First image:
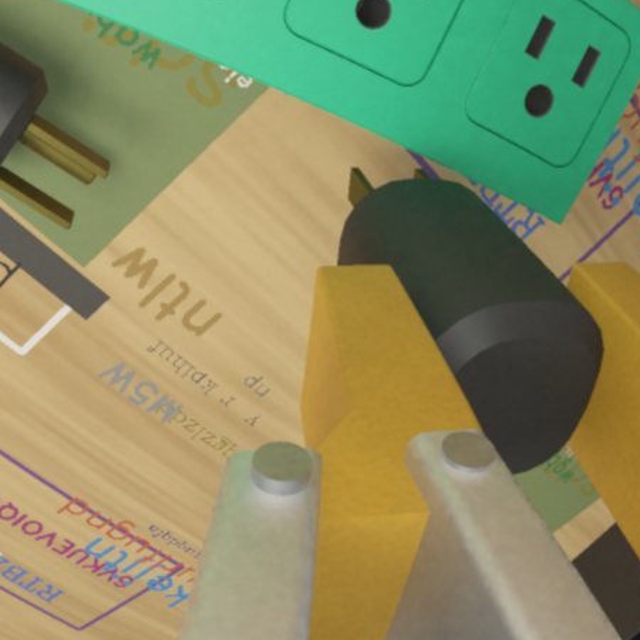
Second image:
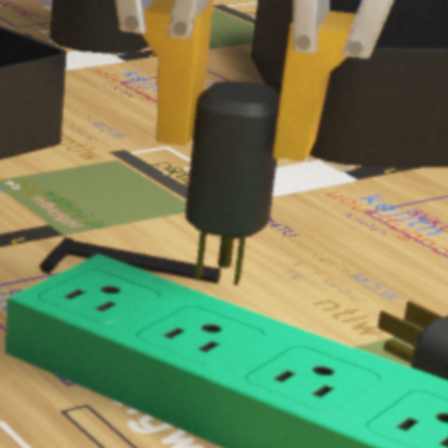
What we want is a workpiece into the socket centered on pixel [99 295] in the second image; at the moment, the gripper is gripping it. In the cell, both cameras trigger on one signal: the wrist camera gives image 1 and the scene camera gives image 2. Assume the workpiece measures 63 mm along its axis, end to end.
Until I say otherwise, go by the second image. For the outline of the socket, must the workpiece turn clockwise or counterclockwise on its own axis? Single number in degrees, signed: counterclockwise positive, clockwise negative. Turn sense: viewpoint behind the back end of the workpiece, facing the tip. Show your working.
Across its tip, its midline runs from (199, 269) to (242, 276)
Matched to the socket, that would run from (202, 266) to (239, 279)
So it's rolled about 22° counterclockwise
Answer: -22
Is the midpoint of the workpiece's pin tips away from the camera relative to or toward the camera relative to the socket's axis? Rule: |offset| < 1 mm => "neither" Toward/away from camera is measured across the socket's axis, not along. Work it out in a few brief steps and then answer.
The second image: tip at (220, 273), socket at (99, 295)
The first image: tip at (381, 207), socket at (552, 74)
Let g be the gap along the axis, d the offset away from the second image's camera, and s the offset to the right in the second image
s ≈ 38.4 mm
In the second image it looks 10.2 mm out along the axis: 0.9 g + 0.43 d - 0.02 s = 10.2
In the first image it looks 36.7 mm across the axis (down is positive): 0.88 d + 0.48 s = 36.7
Solving: g = 2.3 mm, d = 20.8 mm
Answer: Away
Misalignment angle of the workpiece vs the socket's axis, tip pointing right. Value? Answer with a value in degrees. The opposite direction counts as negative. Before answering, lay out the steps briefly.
Tip at (220, 273)
50 mm back along its center line: (237, 130)
If it were straight, that would be at (237, 130)
The difference has a component of 0.0 px right
At about 3.22 px/mm, that's 0.0 / 3.22 = 0.0 mm
Its back end leans asin(0.0 / 50) = 0° that way
Answer: 0
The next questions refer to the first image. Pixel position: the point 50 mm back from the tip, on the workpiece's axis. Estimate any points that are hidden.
(478, 353)
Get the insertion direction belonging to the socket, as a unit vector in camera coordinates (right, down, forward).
[0.00, -0.42, 0.91]
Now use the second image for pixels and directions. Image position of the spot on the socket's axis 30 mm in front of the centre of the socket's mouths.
(106, 210)
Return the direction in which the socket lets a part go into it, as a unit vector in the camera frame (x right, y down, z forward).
[0.00, 0.89, 0.46]
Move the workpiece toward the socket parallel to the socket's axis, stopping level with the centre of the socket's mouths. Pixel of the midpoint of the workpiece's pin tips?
(220, 279)
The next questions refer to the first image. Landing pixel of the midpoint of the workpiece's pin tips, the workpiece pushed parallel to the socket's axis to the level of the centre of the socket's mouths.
(378, 203)
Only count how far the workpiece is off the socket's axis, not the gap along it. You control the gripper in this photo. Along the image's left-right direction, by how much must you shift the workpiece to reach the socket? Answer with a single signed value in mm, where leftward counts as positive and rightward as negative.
-34.0 mm
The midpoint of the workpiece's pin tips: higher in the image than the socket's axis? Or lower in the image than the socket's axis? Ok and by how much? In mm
Lower, 27.5 mm
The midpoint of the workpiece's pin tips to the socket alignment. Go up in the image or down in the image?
Up
